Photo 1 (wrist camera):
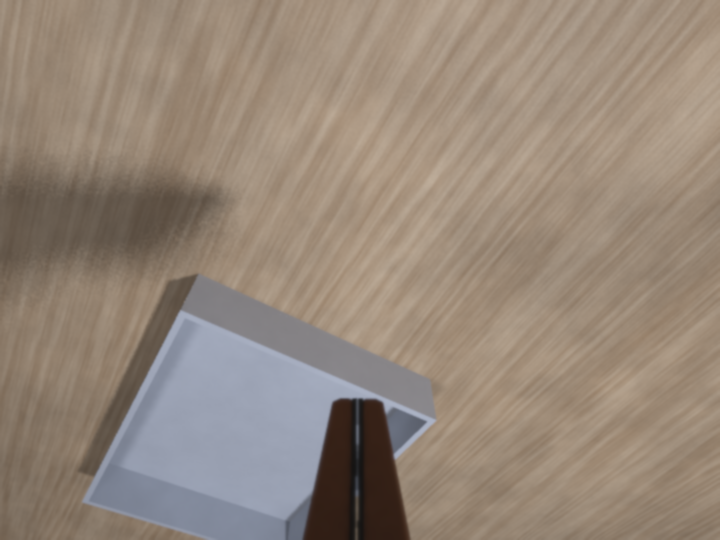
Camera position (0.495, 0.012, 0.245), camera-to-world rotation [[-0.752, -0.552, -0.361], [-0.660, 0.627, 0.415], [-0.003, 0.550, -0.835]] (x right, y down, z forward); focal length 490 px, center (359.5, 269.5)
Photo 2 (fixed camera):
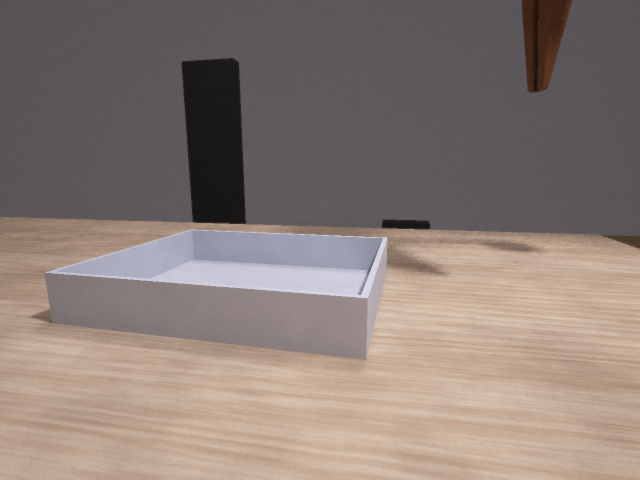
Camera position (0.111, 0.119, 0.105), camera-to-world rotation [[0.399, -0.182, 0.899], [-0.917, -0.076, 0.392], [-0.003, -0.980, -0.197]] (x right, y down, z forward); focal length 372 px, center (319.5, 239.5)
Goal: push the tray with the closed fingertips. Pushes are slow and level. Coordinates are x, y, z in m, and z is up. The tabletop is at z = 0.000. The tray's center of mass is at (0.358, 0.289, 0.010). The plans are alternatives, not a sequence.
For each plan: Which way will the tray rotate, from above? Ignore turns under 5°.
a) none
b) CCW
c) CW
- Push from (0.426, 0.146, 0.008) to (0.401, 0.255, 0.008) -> b
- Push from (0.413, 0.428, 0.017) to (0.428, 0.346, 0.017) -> c
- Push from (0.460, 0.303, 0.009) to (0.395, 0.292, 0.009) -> a
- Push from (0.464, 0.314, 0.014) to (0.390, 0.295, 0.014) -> a
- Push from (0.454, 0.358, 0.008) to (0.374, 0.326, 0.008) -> b
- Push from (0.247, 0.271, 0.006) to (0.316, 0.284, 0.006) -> a
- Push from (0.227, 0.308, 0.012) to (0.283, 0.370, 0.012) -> c
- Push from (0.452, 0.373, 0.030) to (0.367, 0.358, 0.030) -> b
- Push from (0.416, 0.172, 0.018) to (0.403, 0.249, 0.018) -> b
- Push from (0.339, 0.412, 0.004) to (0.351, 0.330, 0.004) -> a
